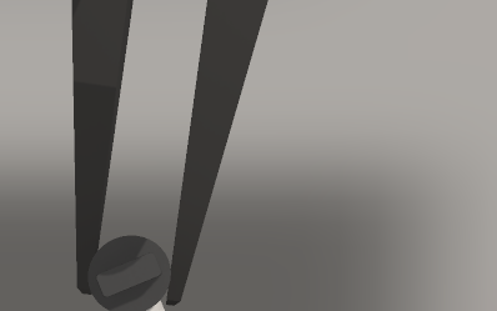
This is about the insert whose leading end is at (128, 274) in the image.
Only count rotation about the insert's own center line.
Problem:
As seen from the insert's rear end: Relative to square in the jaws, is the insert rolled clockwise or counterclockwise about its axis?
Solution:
clockwise

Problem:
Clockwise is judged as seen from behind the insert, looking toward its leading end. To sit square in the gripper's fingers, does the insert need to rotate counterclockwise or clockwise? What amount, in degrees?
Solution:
counterclockwise, 30°

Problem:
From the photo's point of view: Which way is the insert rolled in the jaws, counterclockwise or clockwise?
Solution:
counterclockwise
